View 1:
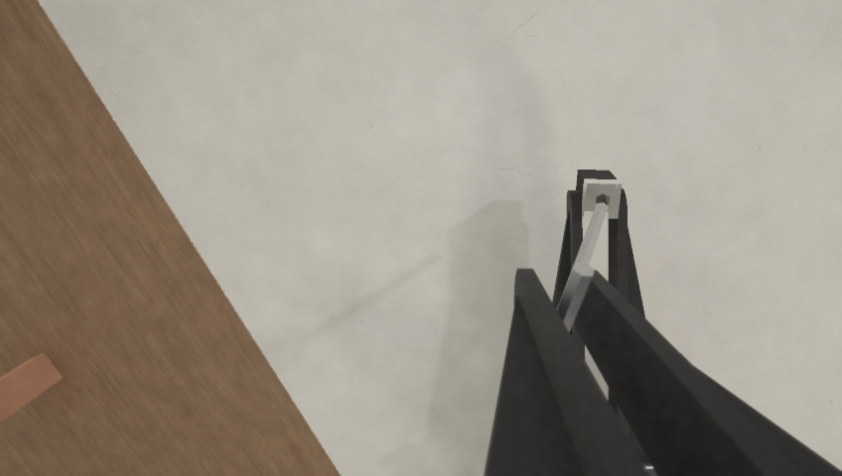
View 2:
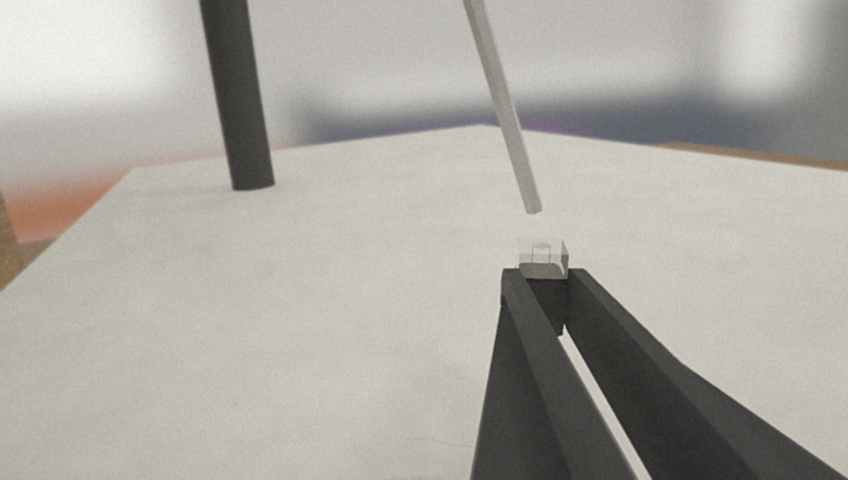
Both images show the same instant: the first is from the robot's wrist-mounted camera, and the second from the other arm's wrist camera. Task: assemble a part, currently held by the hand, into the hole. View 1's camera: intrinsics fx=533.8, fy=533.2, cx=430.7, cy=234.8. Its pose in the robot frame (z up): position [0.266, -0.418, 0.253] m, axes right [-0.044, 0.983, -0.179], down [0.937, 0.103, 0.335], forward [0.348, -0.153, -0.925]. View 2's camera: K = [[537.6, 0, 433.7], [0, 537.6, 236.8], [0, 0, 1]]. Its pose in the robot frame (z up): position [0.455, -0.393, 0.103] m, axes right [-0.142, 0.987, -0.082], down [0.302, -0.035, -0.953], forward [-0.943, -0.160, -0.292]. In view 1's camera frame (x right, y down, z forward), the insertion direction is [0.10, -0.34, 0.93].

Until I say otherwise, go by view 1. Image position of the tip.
[601, 207]
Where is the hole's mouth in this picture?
[602, 201]
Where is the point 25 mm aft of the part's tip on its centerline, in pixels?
[588, 243]
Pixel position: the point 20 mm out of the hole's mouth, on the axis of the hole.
[614, 218]
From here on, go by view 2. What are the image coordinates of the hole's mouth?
[541, 245]
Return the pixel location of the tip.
[534, 210]
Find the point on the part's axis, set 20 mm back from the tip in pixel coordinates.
[513, 139]
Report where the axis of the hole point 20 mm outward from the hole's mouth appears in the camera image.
[545, 169]
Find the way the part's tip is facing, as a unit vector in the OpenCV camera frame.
[0.33, 0.84, 0.43]
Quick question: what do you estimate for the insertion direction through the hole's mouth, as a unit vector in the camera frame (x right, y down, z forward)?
[0.01, 0.95, 0.30]
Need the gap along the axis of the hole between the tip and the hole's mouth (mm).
9.2 mm
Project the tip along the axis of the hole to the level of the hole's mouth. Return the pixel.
[533, 244]
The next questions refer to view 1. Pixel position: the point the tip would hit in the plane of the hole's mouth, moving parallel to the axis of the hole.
[596, 200]
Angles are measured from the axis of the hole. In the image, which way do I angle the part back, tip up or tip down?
Tip down
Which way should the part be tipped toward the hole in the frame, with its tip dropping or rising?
dropping
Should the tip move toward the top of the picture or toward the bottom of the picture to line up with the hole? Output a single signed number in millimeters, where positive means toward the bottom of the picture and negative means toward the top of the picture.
0.3
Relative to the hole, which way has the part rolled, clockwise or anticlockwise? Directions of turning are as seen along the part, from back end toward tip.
Clockwise
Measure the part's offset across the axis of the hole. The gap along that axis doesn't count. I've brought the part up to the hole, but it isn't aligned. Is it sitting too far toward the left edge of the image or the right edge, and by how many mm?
The left edge, 2.2 mm
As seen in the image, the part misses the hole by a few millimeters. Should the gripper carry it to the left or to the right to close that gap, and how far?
To the right, 2.2 mm
